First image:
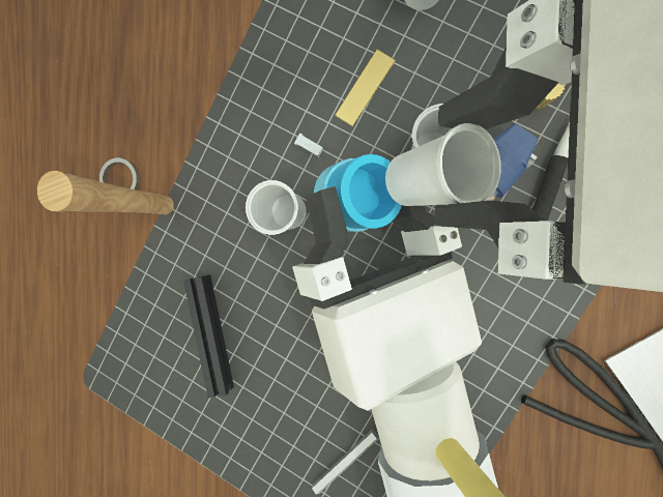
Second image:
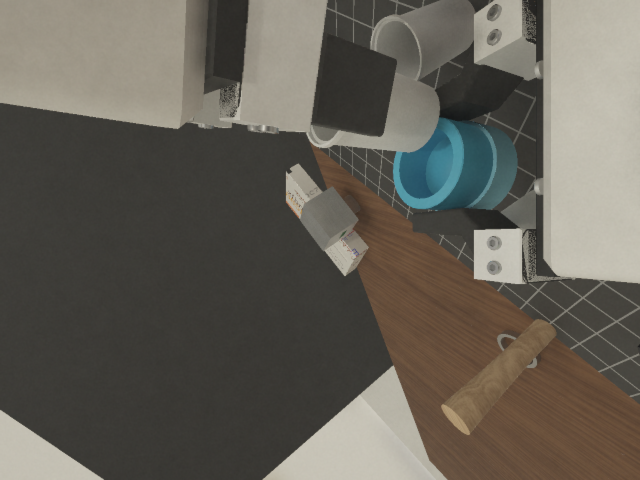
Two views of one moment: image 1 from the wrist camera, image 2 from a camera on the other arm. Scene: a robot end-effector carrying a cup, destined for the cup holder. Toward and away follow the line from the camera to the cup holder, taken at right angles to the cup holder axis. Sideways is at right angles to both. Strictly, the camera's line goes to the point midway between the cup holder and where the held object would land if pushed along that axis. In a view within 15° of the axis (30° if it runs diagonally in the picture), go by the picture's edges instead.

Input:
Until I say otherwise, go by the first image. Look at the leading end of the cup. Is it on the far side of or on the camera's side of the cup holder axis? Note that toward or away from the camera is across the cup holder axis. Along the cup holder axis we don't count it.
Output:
Far side

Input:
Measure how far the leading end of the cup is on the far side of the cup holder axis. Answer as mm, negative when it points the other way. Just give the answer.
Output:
18.6
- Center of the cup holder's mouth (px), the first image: [374, 191]
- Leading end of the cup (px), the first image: [406, 180]
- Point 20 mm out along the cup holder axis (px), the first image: [397, 186]
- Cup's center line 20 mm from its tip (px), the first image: [433, 174]
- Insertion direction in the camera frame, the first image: [-0.41, -0.03, 0.91]
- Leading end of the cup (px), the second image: [413, 119]
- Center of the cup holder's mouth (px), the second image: [423, 163]
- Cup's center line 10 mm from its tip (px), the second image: [395, 114]
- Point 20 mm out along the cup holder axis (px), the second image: [387, 158]
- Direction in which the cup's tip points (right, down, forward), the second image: [0.87, 0.00, 0.49]
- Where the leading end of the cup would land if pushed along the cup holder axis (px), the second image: [421, 121]
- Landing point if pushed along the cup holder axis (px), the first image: [401, 181]
